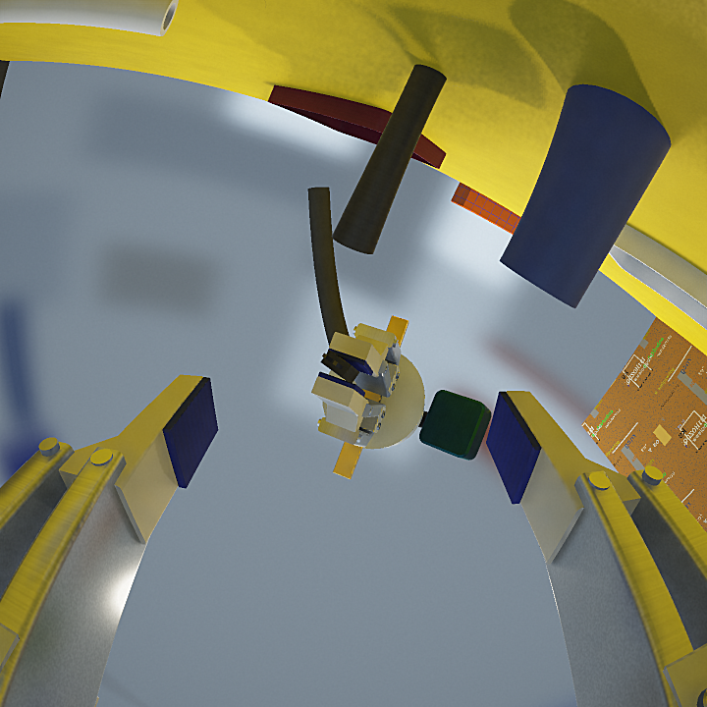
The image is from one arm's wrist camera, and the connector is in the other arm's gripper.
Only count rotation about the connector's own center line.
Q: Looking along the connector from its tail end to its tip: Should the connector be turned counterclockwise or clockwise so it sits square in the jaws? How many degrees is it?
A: Clockwise, 16 deg
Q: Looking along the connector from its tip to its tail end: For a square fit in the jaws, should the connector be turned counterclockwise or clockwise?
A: Counterclockwise
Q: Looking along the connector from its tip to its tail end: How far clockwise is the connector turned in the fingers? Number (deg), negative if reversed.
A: 16
